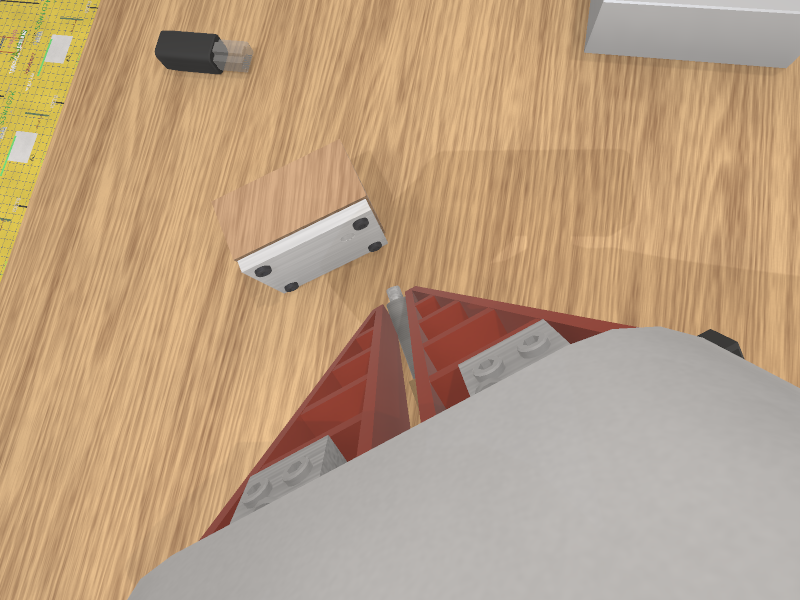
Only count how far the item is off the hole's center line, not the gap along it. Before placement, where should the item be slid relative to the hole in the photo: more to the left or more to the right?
It should be slid more to the left.
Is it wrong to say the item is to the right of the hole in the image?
No
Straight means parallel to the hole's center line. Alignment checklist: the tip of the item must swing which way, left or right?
left
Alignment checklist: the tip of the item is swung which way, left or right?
right
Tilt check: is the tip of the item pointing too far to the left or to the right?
right
